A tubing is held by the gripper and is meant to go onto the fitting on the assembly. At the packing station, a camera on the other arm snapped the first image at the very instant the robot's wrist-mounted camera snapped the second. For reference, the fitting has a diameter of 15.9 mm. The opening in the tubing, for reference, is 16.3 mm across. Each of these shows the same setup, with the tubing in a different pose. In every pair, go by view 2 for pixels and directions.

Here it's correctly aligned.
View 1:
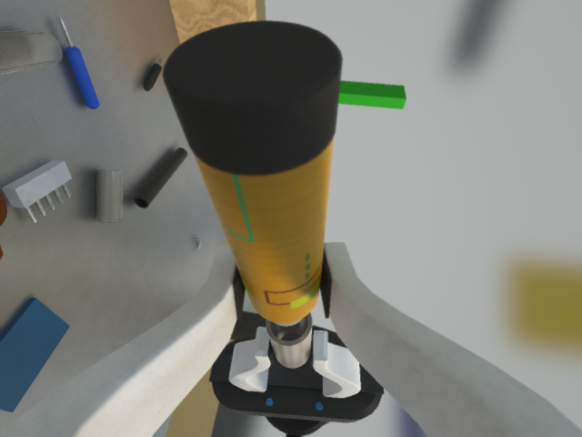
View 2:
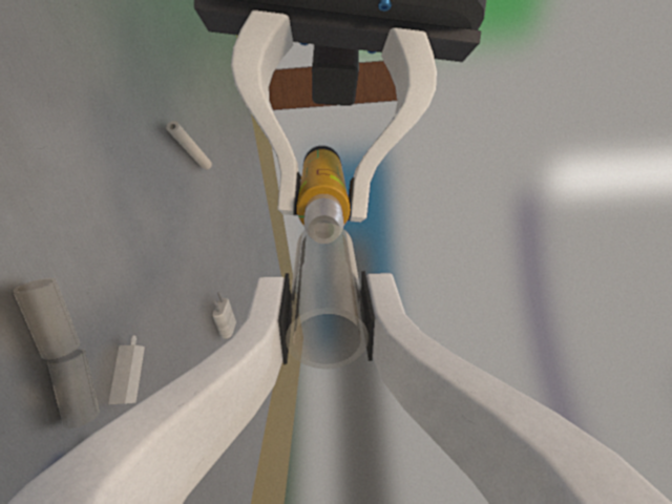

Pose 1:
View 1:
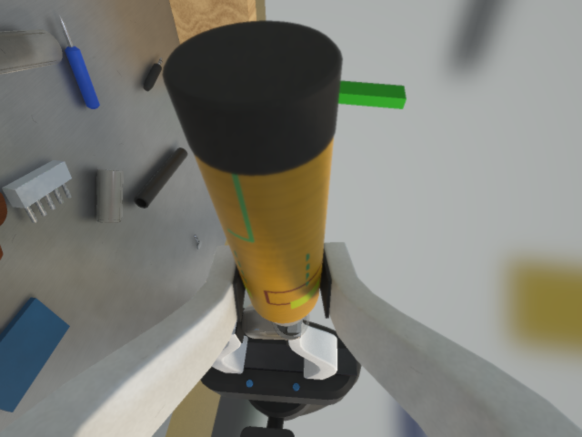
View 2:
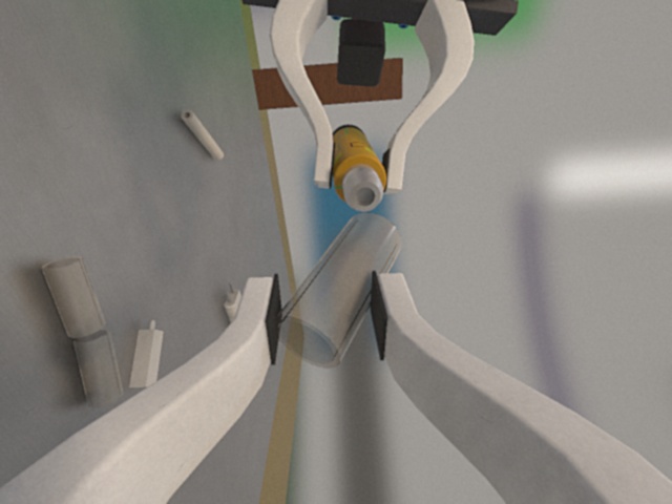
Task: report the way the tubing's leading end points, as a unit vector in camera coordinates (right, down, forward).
[0.45, -0.61, 0.65]
